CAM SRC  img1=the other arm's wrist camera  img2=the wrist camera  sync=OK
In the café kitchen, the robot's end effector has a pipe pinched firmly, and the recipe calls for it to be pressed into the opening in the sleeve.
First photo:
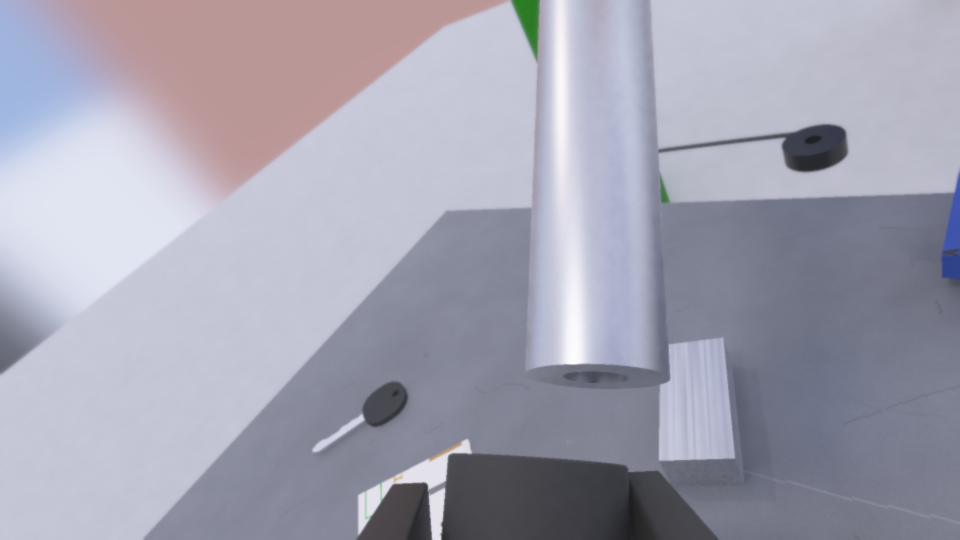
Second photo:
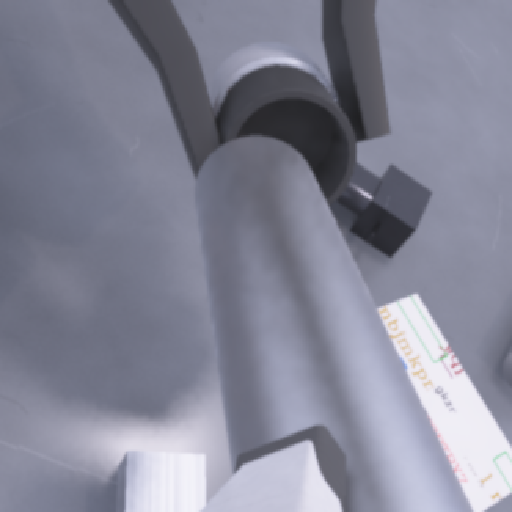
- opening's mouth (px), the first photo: (536, 459)
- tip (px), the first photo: (595, 377)
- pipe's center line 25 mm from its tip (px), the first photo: (595, 253)
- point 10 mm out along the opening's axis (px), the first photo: (538, 402)
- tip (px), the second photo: (256, 196)
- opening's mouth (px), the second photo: (291, 158)
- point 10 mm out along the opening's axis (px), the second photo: (298, 174)
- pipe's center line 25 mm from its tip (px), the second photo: (271, 247)
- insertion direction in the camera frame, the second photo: [-0.23, -0.59, 0.78]
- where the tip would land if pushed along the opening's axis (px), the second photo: (248, 170)
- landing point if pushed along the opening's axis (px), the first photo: (596, 464)
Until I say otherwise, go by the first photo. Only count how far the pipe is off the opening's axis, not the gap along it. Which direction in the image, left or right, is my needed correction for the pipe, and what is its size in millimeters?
Left, 10 mm
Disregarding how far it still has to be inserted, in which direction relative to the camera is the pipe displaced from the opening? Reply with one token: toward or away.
away
